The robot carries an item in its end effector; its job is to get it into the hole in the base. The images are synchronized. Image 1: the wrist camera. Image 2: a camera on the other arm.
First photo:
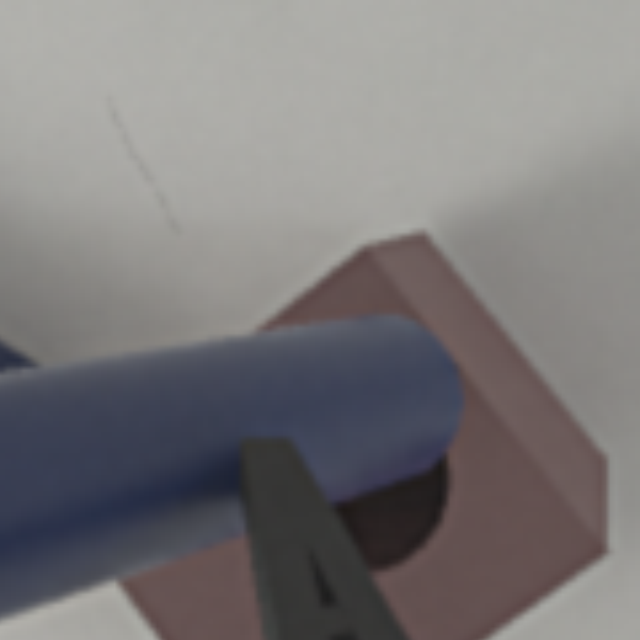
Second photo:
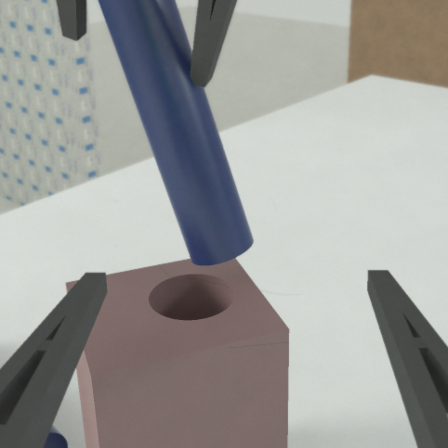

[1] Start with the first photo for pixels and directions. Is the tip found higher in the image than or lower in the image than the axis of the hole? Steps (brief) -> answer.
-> Tip at (384, 395), hole at (349, 476)
Gap along the axis ≈ 8.5 mm
Pushed straight in, it lands at (394, 386)
Its miss has a component of 91.8 px toward the top of the picture
Scale that way ≈ 9.59 px/mm
Offset = 91.8 / 9.59 = 9.6 mm
So: Higher
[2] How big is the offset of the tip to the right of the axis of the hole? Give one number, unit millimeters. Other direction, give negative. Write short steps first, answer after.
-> Tip at (384, 395), hole at (349, 476)
Gap along the axis ≈ 8.5 mm
Pushed straight in, it lands at (394, 386)
Its miss has a component of 45.2 px to the right
Scale that way ≈ 9.65 px/mm
Offset = 45.2 / 9.65 = 4.7 mm
So: 4.7
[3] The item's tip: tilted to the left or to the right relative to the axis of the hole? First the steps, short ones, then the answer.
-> Tip at (384, 395)
50 mm back along its center line: (112, 464)
If it were straight, that would be at (301, 476)
The difference has a component of 195.3 px to the left
At about 13.29 px/mm, that's 195.3 / 13.29 = 14.7 mm
Its tail end leans asin(14.7 / 50) = 17° that way, so its tip points to the right
So: Right
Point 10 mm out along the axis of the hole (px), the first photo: (335, 492)
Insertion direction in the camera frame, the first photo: [0.28, 0.00, 0.96]
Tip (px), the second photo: (222, 249)
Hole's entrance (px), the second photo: (191, 295)
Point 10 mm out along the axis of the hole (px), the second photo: (190, 259)
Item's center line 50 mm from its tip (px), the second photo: (156, 56)
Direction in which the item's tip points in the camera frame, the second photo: [0.29, 0.91, 0.28]
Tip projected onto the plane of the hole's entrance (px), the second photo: (223, 279)
